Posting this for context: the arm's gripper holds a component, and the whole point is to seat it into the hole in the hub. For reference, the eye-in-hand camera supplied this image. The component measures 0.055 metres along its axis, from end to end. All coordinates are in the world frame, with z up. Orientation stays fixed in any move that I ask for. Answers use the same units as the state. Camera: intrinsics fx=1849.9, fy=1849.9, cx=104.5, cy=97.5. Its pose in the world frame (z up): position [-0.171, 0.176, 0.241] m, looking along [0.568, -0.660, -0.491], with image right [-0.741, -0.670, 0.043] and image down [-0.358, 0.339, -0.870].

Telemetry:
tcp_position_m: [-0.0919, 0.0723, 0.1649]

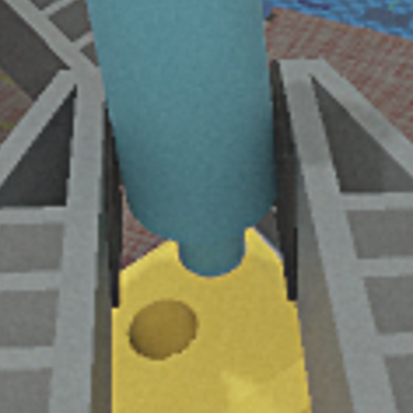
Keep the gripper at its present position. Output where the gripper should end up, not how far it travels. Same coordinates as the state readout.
[-0.0919, 0.0723, 0.1649]
